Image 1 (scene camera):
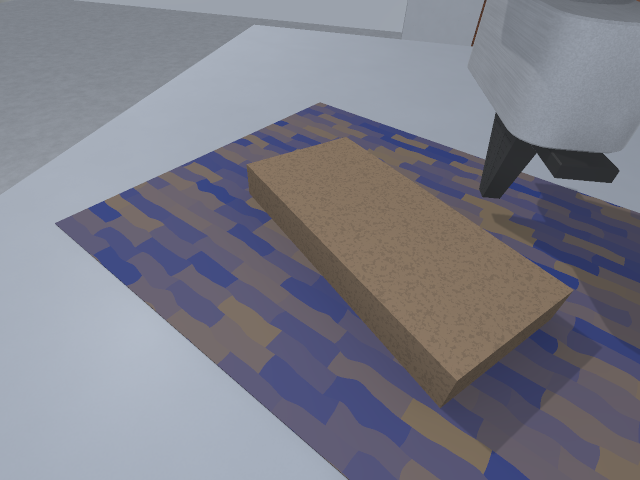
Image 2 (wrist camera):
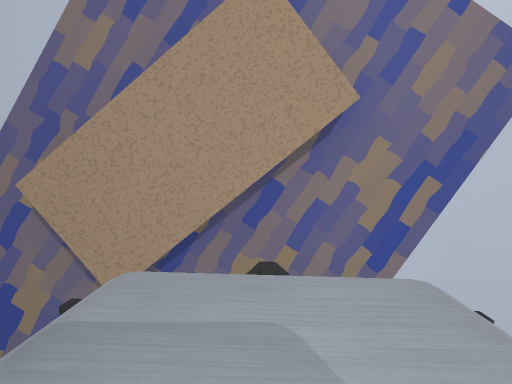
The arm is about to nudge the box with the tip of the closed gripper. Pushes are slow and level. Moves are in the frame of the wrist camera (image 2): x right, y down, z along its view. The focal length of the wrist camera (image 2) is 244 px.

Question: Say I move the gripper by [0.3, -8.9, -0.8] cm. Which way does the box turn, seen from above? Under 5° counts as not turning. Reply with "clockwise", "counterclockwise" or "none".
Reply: counterclockwise

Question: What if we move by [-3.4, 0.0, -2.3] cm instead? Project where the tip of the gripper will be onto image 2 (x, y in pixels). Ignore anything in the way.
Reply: [193, 287]

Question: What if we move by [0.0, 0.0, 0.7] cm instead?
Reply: [266, 266]
